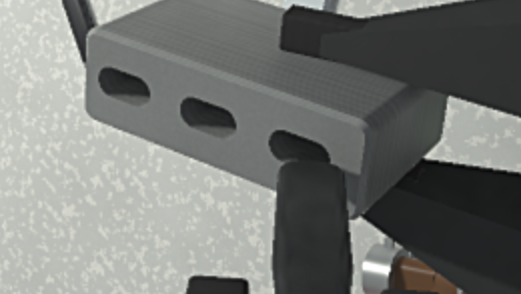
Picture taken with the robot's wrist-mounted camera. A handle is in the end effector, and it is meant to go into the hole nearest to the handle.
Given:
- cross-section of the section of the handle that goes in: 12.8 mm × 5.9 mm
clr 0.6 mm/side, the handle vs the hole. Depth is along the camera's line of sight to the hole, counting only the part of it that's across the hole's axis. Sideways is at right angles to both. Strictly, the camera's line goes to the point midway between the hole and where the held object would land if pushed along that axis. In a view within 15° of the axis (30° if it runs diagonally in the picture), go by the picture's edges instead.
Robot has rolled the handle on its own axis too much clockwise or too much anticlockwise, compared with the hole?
anticlockwise
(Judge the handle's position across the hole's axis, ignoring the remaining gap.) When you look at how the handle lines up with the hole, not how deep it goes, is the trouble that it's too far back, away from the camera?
No
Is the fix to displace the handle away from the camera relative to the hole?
Yes
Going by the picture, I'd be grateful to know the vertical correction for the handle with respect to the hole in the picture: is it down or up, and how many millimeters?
Up, 4 mm
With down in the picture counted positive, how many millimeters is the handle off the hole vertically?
4 mm
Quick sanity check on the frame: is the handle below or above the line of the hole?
Below
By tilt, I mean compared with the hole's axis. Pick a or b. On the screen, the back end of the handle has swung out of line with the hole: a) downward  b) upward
a
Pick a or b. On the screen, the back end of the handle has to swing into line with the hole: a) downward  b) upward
b
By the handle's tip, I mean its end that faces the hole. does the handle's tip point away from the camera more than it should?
yes
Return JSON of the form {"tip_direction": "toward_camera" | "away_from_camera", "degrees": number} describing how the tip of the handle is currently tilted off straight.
{"tip_direction": "away_from_camera", "degrees": 25}
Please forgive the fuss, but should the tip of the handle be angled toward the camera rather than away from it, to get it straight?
Yes
